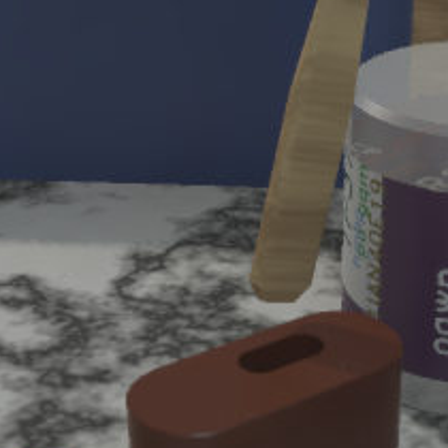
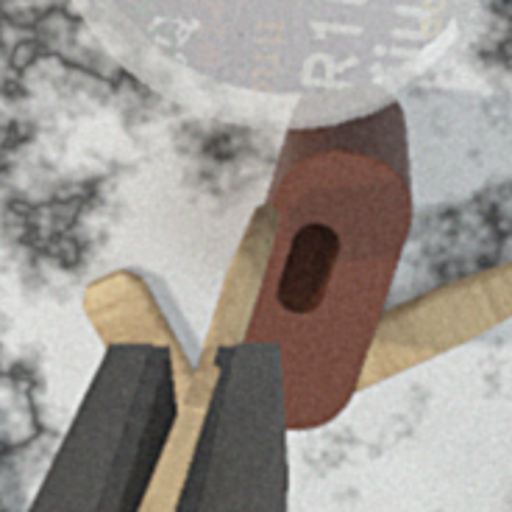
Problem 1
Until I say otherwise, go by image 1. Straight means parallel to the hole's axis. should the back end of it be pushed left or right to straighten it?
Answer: left
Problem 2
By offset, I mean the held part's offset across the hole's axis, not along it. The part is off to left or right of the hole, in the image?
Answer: Left
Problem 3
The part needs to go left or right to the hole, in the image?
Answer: Right
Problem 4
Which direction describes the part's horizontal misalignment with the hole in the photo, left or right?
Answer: Left
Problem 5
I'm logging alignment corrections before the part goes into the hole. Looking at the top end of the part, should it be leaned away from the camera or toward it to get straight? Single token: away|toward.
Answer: toward
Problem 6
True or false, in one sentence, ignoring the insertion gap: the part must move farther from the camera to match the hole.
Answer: False, it must not move farther from the camera.
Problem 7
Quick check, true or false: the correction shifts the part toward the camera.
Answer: True
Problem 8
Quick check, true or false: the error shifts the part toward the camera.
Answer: False
